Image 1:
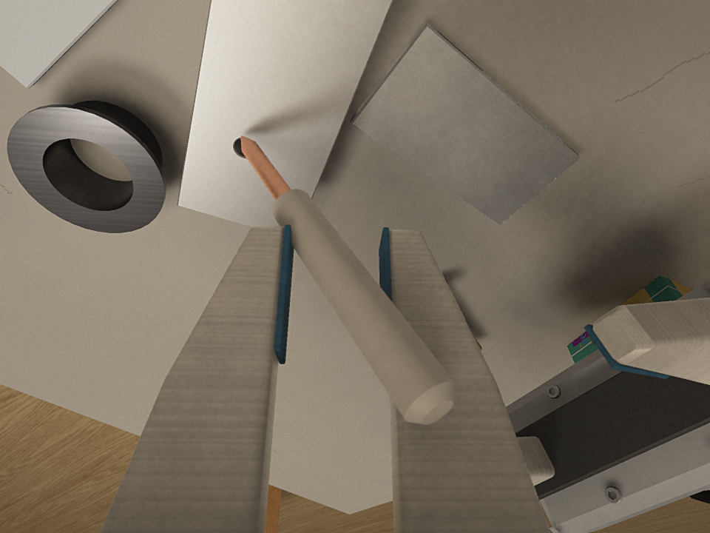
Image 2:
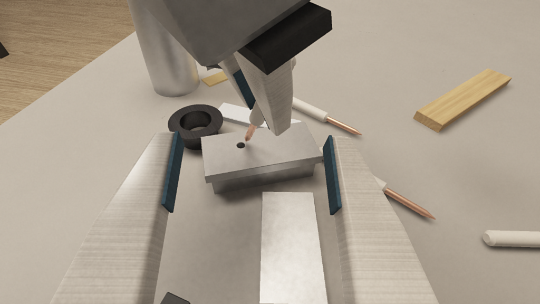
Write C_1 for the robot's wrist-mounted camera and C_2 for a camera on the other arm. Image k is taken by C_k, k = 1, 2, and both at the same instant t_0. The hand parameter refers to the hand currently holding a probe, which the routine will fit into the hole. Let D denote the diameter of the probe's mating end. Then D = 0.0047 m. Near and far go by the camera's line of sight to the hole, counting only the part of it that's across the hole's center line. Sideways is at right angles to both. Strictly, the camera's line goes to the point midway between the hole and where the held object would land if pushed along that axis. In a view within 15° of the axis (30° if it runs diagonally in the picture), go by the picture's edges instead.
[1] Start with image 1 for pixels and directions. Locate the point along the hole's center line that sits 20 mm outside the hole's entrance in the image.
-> [232, 185]
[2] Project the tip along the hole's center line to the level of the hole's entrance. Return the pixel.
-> [242, 134]
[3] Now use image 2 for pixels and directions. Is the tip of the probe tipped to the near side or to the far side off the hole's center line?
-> far side
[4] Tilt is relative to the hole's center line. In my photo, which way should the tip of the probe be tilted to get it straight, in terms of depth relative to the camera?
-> Toward the camera
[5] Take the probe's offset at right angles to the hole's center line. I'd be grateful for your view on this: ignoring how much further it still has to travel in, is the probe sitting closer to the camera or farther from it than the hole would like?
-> farther
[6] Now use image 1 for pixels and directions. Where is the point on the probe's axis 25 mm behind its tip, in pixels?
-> [273, 180]
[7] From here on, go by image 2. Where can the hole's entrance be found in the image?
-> [241, 145]
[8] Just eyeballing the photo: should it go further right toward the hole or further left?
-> It should go further left.
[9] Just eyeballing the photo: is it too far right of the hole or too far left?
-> It's too far right.
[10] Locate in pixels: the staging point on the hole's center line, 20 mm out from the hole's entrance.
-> [239, 124]
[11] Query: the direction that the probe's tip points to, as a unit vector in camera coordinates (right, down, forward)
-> [-0.25, 0.32, 0.92]
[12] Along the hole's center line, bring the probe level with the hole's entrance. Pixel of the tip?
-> [246, 142]
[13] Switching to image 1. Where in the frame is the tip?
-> [241, 136]
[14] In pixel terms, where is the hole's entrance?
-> [245, 148]
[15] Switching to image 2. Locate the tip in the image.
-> [245, 141]
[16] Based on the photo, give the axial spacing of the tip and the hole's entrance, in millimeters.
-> 2
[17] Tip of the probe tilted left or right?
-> Left
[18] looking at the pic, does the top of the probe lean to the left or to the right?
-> right
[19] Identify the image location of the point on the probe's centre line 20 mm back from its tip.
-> [251, 130]
